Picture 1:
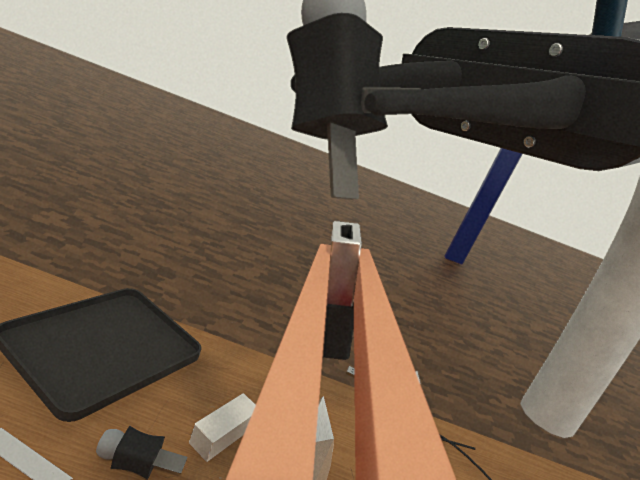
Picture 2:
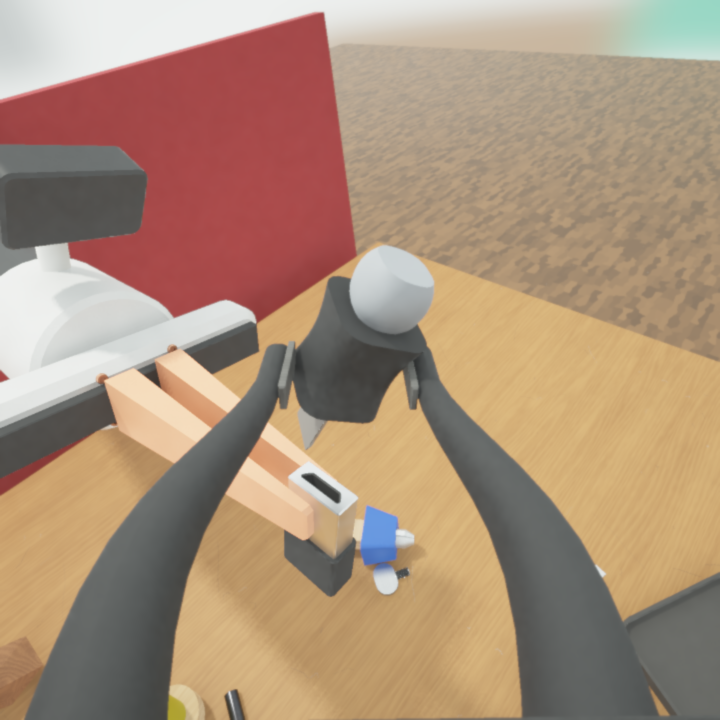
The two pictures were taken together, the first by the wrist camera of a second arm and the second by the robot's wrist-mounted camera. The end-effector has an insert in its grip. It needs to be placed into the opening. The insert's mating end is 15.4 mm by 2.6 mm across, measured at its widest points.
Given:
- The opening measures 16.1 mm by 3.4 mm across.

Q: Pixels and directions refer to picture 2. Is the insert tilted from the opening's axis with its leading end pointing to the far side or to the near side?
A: far side

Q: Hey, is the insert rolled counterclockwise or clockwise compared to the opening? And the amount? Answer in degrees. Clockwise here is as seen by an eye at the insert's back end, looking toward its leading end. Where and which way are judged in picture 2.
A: clockwise, 32°

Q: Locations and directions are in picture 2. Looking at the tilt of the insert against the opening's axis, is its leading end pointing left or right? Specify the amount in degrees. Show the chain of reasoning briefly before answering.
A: Leading end at (304, 431)
50 mm back along its center line: (374, 318)
If it were straight, that would be at (308, 294)
The difference has a component of 66.2 px right
At about 3.75 px/mm, that's 66.2 / 3.75 = 17.7 mm
Its back end leans asin(17.7 / 50) = 21° that way, so its leading end points left
Final answer: left, 21°

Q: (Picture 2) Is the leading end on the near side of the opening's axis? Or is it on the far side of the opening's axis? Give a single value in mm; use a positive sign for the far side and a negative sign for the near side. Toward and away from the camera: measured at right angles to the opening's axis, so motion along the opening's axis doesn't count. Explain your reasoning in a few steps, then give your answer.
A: Picture 2: leading end at (304, 431), opening at (322, 486)
Picture 1: leading end at (343, 198), opening at (346, 231)
Let g be the gap along the axis, d the offset away from picture 2's camera, and s the offset to the right in picture 2
s ≈ -6.8 mm
In picture 2 it looks 16.9 mm out along the axis: 0.65 g + 0.76 d + 0.03 s = 16.9
In picture 1 it looks 10.5 mm out along the axis: 0.95 g - 0.22 d + 0.22 s = 10.5
Solving: g = 14.9 mm, d = 9.8 mm
Final answer: 9.8
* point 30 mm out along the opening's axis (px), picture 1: (357, 147)
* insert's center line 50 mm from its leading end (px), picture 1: (335, 44)
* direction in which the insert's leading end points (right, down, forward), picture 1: [0.05, 1.00, 0.00]
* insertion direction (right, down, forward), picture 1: [-0.10, 0.94, 0.33]
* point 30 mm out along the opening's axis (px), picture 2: (327, 417)
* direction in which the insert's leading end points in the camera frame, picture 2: [-0.44, 0.69, 0.57]
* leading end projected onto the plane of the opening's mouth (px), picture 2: (303, 463)
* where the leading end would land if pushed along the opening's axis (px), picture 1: (338, 241)
